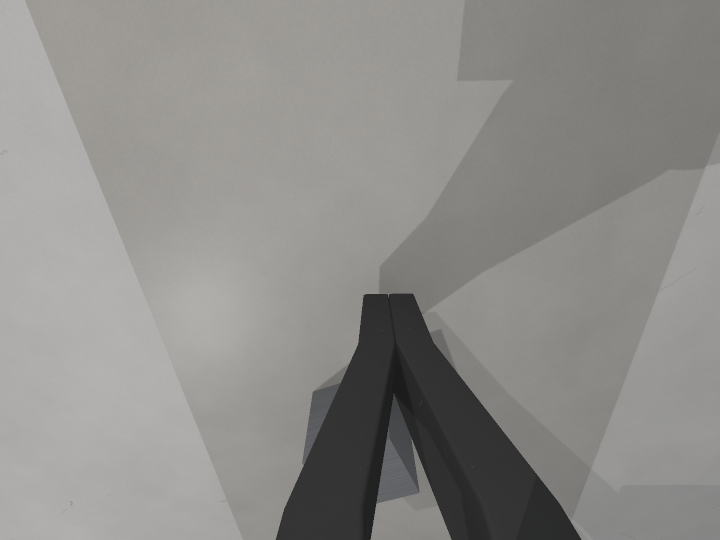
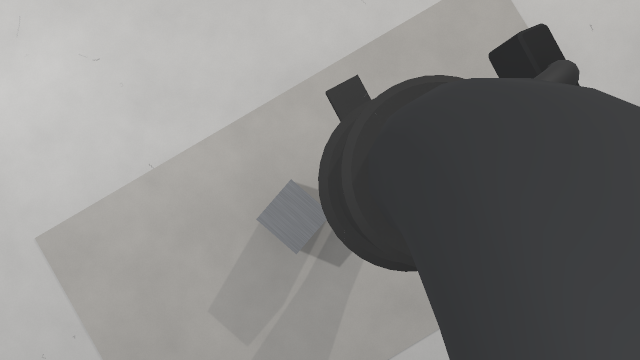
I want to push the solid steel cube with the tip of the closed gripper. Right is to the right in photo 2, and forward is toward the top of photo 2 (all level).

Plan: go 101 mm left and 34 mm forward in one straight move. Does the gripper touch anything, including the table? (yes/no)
yes
